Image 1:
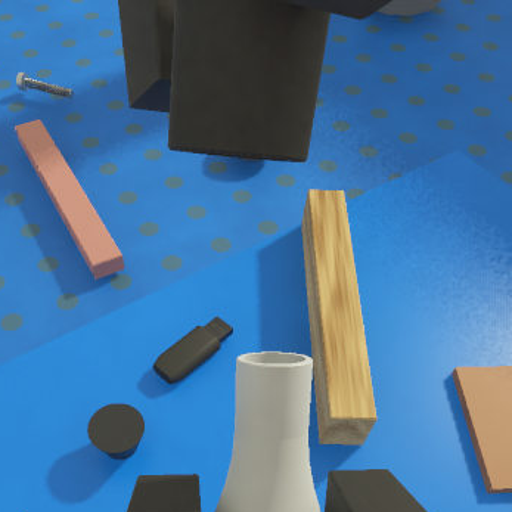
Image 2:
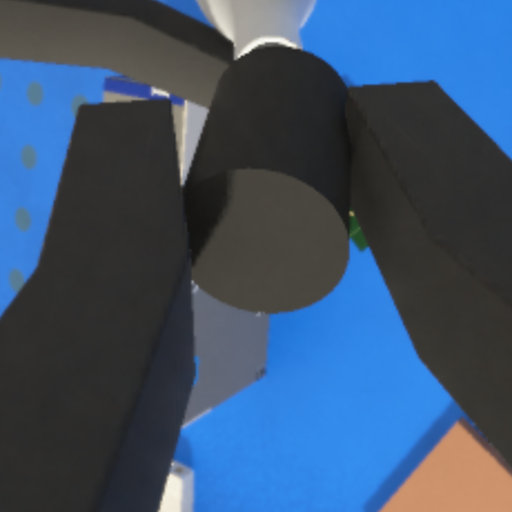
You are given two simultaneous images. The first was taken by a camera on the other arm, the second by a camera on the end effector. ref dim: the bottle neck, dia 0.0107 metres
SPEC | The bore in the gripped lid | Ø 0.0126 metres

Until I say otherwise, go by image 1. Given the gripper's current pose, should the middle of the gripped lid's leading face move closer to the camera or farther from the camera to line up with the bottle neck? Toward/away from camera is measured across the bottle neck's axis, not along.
Farther
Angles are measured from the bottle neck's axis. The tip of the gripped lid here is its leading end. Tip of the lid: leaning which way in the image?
Left
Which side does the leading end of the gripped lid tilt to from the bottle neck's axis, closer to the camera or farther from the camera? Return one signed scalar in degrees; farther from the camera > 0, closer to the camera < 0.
8
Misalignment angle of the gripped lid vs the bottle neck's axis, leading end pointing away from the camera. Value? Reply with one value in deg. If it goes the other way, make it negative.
8
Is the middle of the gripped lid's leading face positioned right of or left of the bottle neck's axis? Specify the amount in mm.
5.5 mm left
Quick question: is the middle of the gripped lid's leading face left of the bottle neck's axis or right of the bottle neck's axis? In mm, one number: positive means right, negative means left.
-5.5
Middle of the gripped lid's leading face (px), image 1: (237, 156)
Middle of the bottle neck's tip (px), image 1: (274, 358)
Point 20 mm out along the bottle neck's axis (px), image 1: (280, 202)
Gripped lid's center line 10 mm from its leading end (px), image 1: (247, 53)
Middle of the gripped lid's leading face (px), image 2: (281, 106)
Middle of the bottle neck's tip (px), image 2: (271, 68)
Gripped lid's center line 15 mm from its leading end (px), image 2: (269, 178)
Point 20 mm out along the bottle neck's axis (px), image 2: (283, 137)
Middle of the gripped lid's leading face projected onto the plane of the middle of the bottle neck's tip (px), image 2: (267, 25)
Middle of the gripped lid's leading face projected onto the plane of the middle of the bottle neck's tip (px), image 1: (233, 363)
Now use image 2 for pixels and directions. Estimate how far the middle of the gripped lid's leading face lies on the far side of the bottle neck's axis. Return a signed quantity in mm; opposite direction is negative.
-7.1
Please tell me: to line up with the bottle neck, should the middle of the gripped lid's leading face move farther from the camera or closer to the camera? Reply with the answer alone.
Farther
